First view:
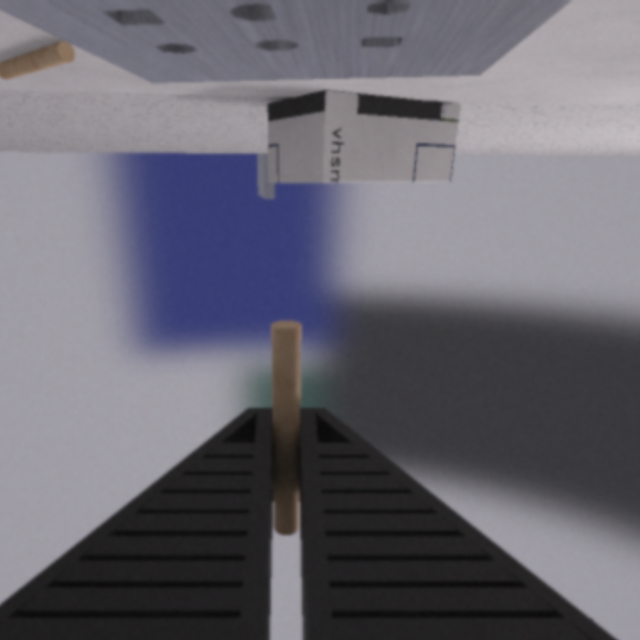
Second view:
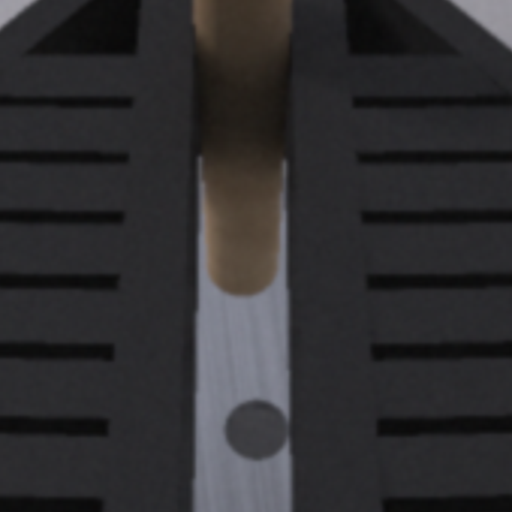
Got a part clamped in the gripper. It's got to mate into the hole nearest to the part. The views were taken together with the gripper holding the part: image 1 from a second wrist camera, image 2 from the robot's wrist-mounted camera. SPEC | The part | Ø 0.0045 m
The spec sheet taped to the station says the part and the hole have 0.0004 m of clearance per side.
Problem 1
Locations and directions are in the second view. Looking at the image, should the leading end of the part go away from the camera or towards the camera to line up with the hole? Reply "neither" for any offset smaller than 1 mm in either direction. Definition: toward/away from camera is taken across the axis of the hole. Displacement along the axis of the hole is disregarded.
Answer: neither

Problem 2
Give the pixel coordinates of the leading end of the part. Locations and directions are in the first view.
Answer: (286, 324)

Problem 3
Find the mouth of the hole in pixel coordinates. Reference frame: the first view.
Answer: (276, 45)

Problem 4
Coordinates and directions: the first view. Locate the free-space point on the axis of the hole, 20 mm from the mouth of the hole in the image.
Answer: (277, 221)

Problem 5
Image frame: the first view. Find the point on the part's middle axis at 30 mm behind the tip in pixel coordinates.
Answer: (286, 490)

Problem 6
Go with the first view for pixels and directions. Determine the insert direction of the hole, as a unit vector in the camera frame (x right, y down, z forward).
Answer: [0.00, -0.91, -0.42]

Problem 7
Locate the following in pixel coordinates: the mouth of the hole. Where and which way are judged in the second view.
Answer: (256, 429)

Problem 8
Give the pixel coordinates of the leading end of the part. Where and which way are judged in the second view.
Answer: (242, 263)

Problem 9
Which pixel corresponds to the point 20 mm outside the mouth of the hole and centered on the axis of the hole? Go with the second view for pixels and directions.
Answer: (259, 346)

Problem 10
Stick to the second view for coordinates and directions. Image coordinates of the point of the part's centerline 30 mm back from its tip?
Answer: (242, 10)

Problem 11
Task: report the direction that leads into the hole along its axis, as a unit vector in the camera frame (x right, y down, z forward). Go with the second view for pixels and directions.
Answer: [0.00, 0.57, 0.82]

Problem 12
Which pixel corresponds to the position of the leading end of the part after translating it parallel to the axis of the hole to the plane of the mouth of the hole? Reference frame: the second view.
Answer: (242, 428)

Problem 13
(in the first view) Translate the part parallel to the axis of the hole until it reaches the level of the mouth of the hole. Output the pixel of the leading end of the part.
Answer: (286, 45)

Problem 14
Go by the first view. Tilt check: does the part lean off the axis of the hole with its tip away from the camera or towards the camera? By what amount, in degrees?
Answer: 0°
